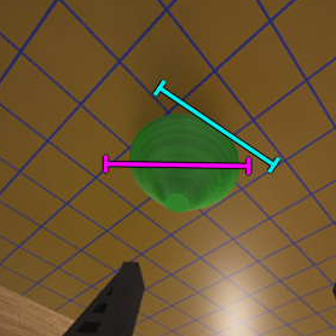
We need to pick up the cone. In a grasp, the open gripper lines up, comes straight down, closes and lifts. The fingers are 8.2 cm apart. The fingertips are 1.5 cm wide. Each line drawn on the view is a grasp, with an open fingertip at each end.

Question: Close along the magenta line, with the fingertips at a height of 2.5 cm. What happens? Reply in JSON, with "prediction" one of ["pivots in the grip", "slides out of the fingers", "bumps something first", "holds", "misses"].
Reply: {"prediction": "slides out of the fingers"}
